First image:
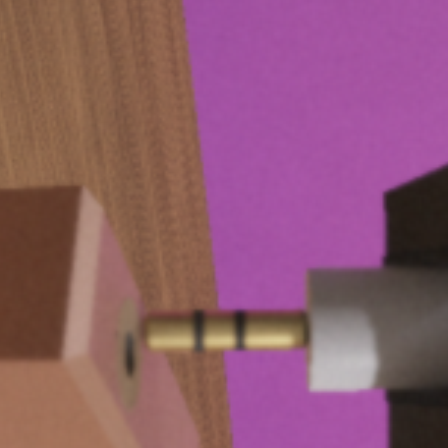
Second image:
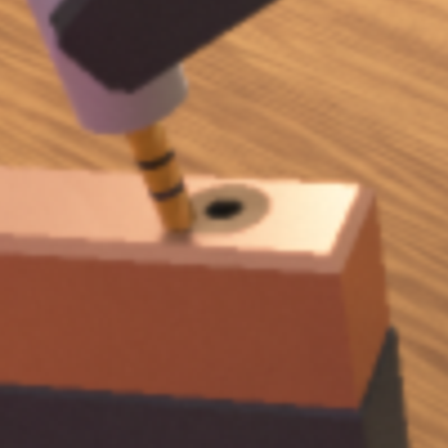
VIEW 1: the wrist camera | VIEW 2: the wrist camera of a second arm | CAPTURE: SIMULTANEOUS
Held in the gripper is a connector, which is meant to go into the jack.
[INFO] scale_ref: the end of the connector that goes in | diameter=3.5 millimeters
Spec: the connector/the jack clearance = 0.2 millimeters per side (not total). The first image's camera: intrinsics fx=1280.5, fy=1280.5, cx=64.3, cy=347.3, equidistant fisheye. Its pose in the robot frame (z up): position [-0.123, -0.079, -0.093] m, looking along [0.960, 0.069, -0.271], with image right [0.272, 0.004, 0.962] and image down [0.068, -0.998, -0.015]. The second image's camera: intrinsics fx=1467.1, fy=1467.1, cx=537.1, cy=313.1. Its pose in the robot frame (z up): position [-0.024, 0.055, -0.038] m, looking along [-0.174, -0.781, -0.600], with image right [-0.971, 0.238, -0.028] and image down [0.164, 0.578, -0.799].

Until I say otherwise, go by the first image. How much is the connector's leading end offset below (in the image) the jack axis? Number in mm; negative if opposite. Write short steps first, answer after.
Tip at [144, 331], jack at [129, 354]
Gap along the axis ≈ 0.3 mm
Pushed straight in, it lands at [140, 331]
Its miss has a component of 22.4 px toward the top of the picture
Scale that way ≈ 11.92 px/mm
Offset = 22.4 / 11.92 = 1.9 mm
Final answer: -1.9
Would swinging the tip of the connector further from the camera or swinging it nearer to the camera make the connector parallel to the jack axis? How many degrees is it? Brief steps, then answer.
If it were straight, the connector would be seen about 78° from end-on
It's seen about 86° from end-on
Its back end leans 86 - 78 = 8° further from the camera, so its tip points nearer to the camera
Final answer: further, 8°
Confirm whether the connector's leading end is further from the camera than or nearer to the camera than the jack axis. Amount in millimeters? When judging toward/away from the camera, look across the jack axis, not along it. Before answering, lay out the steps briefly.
The first image: tip at [144, 331], jack at [129, 354]
The second image: tip at [181, 224], jack at [224, 209]
Let g be the gap along the axis, d the offset away from the first image's camera, and s the offset downward in the first image
s ≈ -1.9 mm
In the first image it looks 1.3 mm out along the axis: 0.97 g + 0.22 d = 1.3
In the second image it looks -4.3 mm across the axis (right is positive): -1.0 d - 0.05 s = -4.3
Solving: g = 0.3 mm, d = 4.4 mm
Final answer: further, 4.4 mm
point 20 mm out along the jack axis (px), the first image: [373, 350]
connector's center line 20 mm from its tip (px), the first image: [377, 328]
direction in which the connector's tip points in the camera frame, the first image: [-0.99, 0.01, 0.13]
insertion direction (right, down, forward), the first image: [-0.96, 0.01, 0.27]
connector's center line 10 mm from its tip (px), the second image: [147, 139]
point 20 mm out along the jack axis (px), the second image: [190, 25]
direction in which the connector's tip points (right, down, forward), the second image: [0.16, 0.76, 0.63]
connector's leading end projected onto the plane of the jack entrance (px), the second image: [181, 227]
